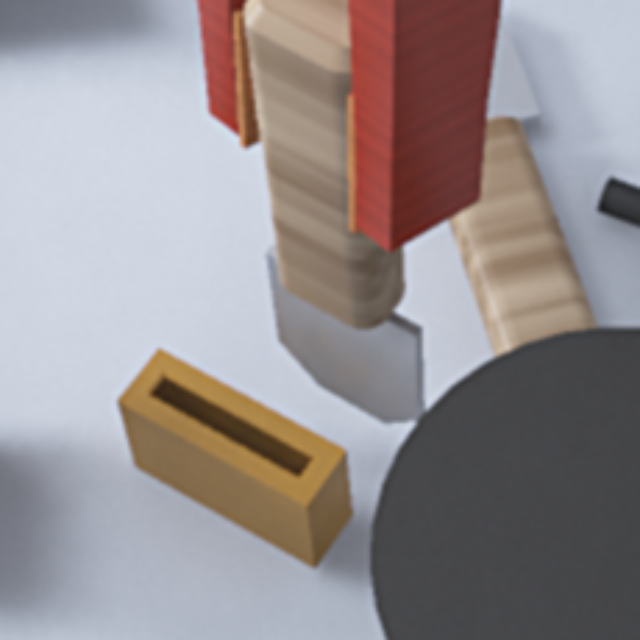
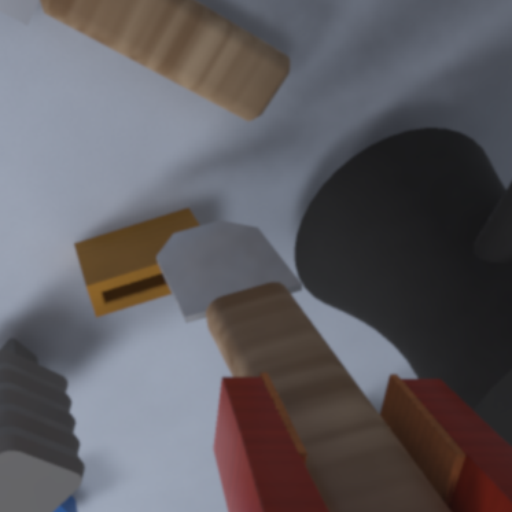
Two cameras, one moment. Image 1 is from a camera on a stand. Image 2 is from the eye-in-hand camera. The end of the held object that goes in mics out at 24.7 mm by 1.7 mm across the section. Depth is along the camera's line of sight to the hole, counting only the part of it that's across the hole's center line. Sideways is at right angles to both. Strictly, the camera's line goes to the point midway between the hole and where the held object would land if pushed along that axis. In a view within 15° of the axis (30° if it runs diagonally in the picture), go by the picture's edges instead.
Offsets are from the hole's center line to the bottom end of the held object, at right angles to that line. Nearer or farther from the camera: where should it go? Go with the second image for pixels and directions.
farther

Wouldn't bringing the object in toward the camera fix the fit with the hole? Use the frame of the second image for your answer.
No

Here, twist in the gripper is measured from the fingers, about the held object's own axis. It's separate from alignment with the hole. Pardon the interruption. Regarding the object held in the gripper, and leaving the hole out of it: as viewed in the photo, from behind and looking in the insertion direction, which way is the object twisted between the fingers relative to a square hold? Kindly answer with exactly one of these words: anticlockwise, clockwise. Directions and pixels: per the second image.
anticlockwise

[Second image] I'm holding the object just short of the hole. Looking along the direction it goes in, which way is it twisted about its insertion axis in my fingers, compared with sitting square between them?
Counterclockwise

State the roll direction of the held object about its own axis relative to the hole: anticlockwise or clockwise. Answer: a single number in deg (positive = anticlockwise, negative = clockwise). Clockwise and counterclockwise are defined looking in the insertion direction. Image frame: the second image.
-1.7

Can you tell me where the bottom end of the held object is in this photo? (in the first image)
[353, 403]

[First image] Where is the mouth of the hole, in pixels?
[230, 424]

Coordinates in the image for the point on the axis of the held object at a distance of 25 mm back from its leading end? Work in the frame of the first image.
[345, 314]

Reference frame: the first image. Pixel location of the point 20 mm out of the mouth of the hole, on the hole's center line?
[217, 355]

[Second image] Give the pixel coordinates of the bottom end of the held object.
[197, 228]

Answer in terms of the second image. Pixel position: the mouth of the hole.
[153, 282]

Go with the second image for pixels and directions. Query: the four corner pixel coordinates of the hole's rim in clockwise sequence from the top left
[102, 292], [202, 261], [204, 273], [105, 303]

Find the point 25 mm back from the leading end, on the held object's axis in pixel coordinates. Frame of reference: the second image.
[232, 285]

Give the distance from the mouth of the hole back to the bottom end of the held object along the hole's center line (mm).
0

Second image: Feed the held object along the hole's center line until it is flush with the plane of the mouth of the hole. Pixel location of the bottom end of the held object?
[196, 228]

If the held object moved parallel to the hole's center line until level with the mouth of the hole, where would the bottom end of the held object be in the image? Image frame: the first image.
[353, 403]
